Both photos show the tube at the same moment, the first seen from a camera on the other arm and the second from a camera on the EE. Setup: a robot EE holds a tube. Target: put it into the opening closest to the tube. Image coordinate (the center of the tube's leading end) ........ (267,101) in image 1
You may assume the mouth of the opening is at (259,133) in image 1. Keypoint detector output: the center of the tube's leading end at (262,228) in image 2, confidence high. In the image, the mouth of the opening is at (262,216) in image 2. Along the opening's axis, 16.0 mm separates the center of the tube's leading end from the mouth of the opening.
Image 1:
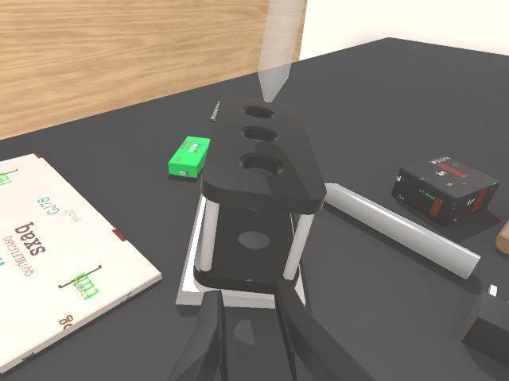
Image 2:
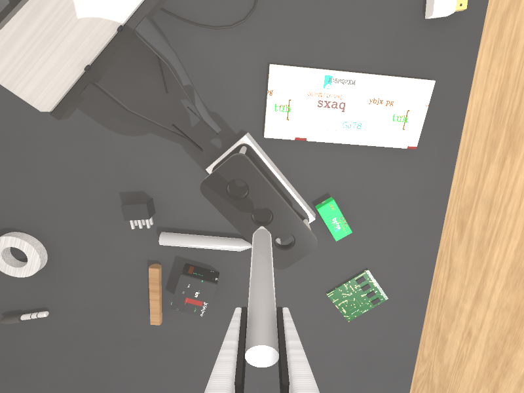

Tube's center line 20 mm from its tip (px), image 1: (276,57)
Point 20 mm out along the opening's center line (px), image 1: (267,93)
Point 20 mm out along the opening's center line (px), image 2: (261,228)
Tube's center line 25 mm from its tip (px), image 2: (262,246)
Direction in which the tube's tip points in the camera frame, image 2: [0.00, -0.40, 0.92]
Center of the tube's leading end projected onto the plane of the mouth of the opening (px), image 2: (262,218)
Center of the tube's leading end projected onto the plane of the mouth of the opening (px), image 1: (262,132)

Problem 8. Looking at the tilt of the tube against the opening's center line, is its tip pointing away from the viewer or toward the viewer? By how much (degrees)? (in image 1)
2° toward

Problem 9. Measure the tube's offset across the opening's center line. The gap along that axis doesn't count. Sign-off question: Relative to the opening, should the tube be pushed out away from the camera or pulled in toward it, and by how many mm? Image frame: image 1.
In toward the camera, 1.7 mm

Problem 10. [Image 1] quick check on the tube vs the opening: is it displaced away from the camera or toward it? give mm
away from the camera, 1.7 mm

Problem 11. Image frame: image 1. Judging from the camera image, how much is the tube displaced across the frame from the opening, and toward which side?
1.0 mm toward the right

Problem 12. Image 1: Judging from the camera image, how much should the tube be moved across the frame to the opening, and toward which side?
1.0 mm toward the left
